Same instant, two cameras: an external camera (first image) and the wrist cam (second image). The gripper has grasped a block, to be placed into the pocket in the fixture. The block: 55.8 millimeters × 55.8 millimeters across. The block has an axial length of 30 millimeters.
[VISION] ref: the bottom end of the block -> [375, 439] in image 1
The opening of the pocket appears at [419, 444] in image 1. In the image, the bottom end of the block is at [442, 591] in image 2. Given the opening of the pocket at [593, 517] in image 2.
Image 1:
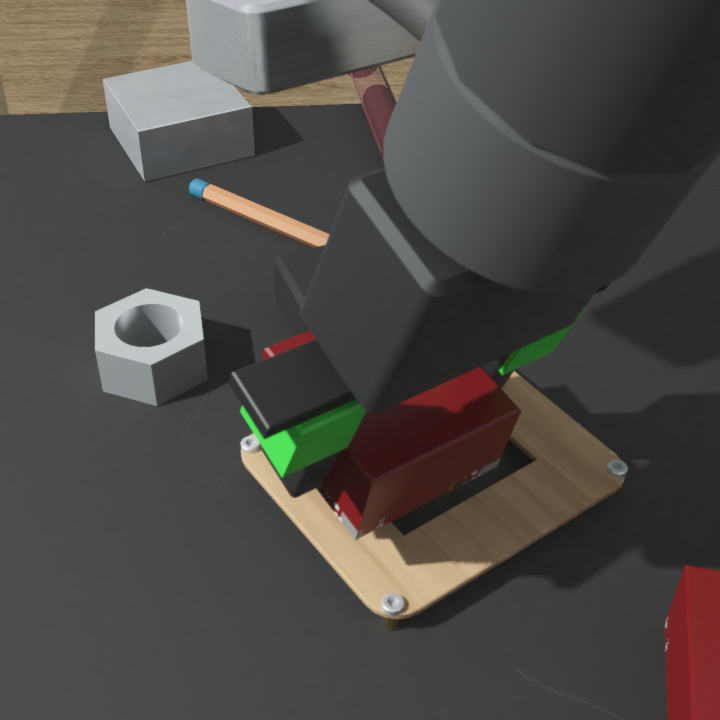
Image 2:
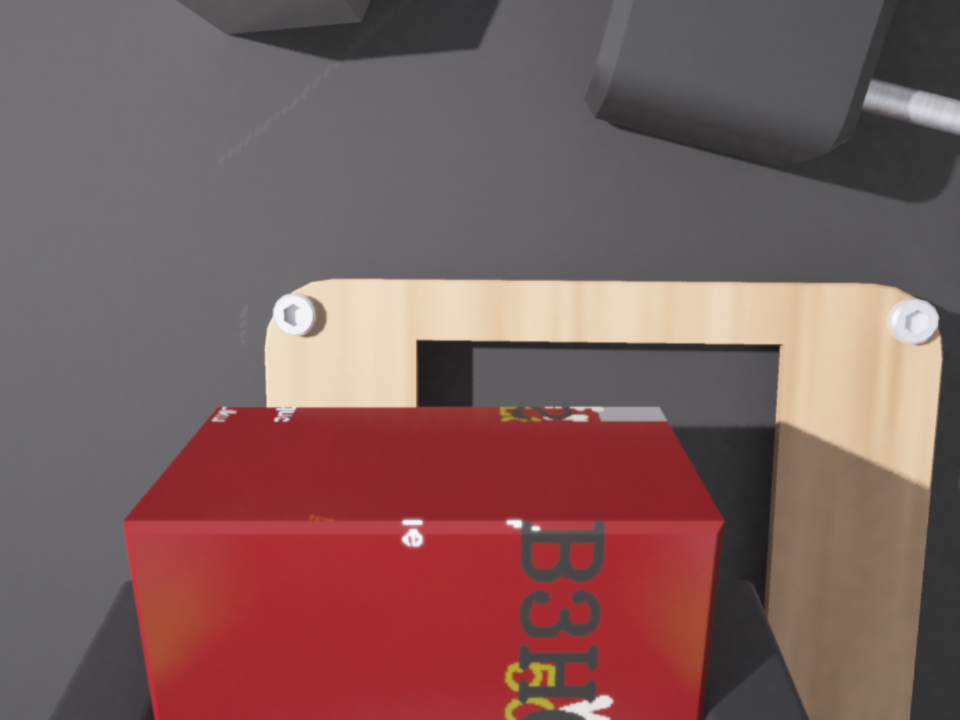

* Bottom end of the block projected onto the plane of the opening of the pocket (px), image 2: [454, 539]
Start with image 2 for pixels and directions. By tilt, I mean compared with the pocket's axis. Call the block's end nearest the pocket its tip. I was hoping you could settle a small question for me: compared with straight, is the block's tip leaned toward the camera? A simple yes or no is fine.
Yes
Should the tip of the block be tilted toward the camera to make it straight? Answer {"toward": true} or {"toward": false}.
{"toward": false}
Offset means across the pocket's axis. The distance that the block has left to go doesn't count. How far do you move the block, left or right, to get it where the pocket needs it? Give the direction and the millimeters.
22.2 mm right
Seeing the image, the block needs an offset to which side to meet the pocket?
The right
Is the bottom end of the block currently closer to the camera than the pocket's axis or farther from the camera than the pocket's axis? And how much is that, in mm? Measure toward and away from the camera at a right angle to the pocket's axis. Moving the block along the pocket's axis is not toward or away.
4.4 mm farther
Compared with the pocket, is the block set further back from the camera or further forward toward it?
Further back
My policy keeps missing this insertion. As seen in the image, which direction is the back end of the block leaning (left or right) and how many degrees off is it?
Right, 4 degrees
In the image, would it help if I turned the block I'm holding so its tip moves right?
Yes
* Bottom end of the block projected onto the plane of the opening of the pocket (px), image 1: [374, 480]
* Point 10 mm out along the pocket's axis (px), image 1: [420, 423]
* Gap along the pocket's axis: 19.4 mm
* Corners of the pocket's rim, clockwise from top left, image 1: [303, 430], [431, 366], [537, 459], [404, 535]
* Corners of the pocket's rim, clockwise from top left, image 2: [415, 339], [784, 344], [763, 689], [417, 676]
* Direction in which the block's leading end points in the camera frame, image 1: [-0.17, 0.66, 0.73]
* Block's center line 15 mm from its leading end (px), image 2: [436, 665]
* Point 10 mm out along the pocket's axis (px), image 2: [598, 541]
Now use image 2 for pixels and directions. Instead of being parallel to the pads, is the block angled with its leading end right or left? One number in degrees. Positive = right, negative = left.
0
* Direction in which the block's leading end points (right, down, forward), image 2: [0.00, -0.32, 0.95]
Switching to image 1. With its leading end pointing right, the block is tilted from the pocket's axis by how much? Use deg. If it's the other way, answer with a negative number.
-9
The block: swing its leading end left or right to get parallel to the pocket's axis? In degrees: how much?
9° right
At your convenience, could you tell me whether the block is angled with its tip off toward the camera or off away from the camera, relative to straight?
Away
